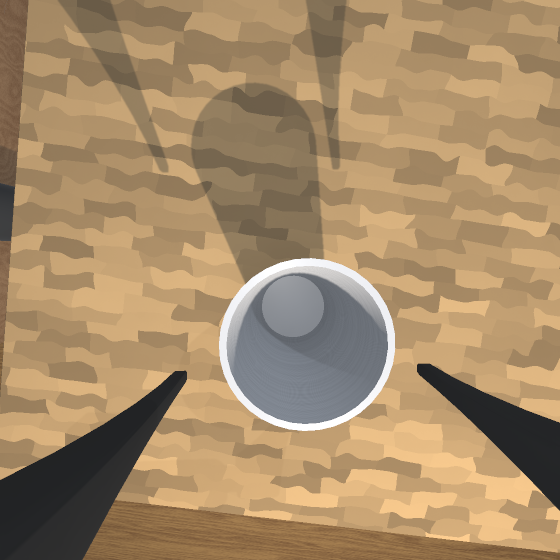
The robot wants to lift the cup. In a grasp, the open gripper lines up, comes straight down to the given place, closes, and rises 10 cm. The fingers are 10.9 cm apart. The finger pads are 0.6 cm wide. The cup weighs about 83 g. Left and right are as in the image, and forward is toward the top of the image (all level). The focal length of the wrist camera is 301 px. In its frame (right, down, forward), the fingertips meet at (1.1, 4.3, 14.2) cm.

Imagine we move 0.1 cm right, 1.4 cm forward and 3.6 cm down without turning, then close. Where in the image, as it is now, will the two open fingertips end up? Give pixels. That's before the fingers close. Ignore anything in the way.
(204, 327) and (390, 322)

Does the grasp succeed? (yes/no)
yes

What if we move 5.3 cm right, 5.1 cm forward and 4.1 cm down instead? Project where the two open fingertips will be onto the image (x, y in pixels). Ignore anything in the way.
(294, 263) and (475, 259)

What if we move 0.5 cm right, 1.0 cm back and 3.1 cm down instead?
(211, 369) and (400, 363)

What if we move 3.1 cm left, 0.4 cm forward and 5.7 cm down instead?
(163, 334) and (329, 330)

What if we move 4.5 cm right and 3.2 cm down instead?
(280, 352) and (466, 346)

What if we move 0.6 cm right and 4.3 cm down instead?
(216, 346) and (393, 341)

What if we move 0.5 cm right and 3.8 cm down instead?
(213, 349) and (395, 344)

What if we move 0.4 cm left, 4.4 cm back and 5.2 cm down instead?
(205, 408) and (371, 403)

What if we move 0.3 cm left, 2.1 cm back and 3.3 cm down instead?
(198, 386) and (383, 381)
